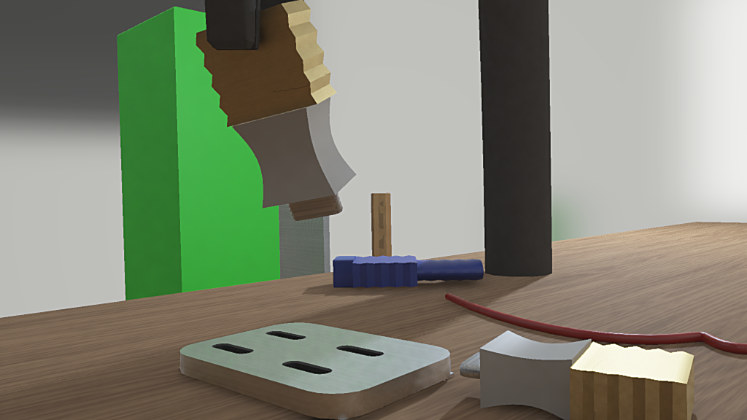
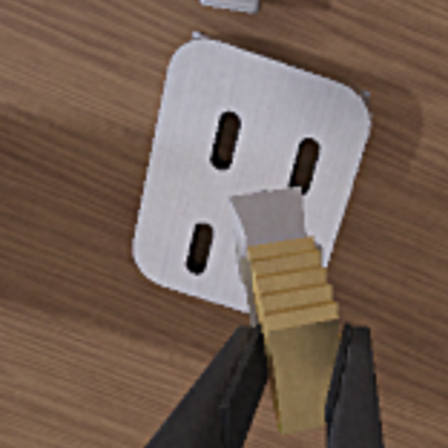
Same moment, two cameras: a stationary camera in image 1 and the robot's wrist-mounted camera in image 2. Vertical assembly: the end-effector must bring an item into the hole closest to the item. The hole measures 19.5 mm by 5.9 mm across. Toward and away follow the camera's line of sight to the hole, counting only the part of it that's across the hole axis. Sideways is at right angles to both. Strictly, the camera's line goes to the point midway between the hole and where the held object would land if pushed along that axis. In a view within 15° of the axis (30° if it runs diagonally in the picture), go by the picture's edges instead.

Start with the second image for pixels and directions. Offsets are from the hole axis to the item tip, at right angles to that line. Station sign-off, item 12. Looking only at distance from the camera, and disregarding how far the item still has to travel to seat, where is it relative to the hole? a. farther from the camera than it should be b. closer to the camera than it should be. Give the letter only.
b
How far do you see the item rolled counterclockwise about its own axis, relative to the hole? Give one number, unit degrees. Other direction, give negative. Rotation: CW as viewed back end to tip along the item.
19
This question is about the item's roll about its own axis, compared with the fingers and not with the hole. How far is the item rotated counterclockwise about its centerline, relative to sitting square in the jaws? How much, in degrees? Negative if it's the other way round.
-1
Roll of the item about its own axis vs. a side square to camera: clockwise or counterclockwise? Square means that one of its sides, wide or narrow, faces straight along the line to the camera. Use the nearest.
Clockwise
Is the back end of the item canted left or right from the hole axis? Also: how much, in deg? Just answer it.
Right, 22 degrees
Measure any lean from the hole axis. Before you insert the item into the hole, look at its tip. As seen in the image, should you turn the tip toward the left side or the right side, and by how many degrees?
The right side, 22 degrees
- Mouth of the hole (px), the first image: [306, 367]
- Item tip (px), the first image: [318, 215]
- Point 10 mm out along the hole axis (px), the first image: [305, 336]
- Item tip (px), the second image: [265, 217]
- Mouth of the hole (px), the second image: [304, 167]
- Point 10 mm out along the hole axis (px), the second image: [297, 179]
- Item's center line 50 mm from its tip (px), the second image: [298, 337]
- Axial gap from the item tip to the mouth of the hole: 50 mm
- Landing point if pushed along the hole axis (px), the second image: [302, 151]
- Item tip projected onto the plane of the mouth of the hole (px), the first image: [321, 368]
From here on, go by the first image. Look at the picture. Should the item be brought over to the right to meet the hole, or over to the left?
left
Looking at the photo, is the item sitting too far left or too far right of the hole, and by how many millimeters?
Too far right, 5 mm
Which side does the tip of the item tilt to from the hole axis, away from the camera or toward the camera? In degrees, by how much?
Away, 15 degrees
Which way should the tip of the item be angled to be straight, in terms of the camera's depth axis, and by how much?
Toward the camera, 15°
